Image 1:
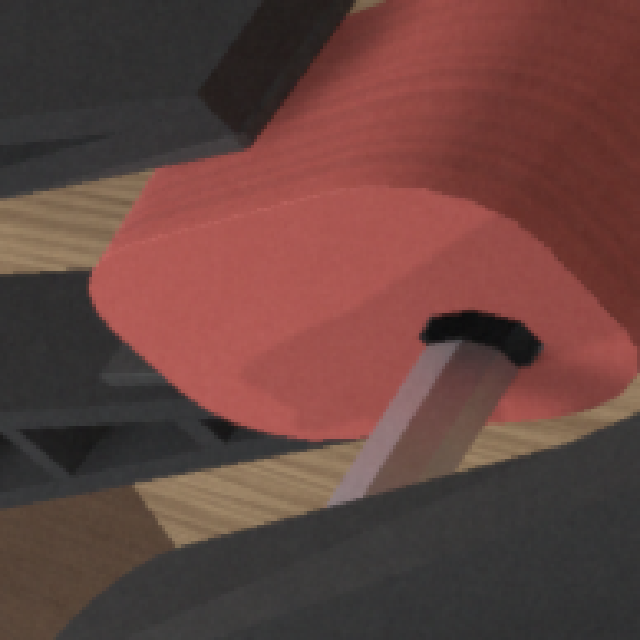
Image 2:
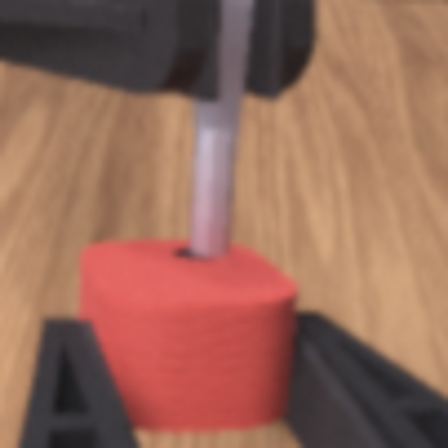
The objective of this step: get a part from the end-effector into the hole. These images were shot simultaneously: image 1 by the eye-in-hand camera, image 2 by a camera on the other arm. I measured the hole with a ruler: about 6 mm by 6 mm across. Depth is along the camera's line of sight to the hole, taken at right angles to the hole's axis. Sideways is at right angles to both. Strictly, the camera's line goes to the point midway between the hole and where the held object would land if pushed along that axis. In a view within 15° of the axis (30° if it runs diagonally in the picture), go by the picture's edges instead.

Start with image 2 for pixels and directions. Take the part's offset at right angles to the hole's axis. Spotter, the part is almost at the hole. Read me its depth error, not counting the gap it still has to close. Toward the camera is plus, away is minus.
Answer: +1 mm
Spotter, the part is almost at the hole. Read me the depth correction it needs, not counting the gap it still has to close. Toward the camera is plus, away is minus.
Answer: -1 mm
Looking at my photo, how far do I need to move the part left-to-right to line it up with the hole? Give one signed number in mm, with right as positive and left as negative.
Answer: -2 mm
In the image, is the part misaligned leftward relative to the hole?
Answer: No
